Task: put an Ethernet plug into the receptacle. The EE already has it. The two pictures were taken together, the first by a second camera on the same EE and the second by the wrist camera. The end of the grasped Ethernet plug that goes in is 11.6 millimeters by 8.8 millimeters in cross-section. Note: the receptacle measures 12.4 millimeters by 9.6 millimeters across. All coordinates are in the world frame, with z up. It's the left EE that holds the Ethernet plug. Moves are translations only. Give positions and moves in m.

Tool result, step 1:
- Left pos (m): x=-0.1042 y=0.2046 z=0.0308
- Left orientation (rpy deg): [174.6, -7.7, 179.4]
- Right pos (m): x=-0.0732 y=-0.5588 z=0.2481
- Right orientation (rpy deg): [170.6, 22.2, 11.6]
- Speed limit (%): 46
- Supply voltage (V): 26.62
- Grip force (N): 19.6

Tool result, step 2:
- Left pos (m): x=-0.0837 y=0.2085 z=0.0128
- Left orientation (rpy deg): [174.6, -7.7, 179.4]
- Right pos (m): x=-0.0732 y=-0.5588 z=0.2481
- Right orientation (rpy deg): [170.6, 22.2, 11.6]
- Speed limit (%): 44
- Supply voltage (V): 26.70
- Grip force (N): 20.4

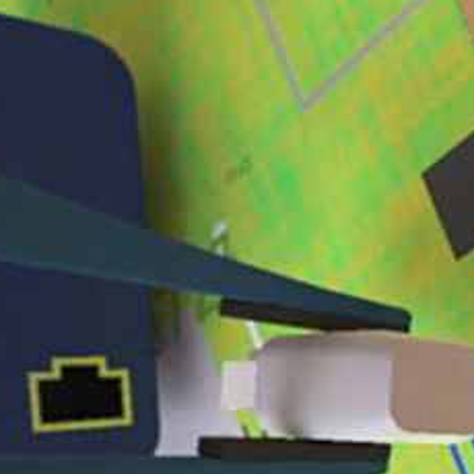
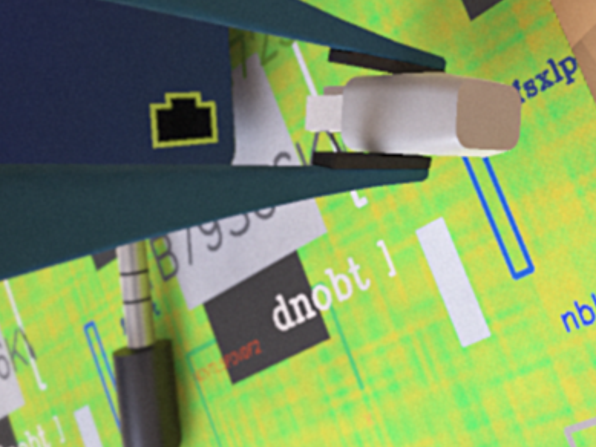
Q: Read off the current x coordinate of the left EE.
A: -0.0837
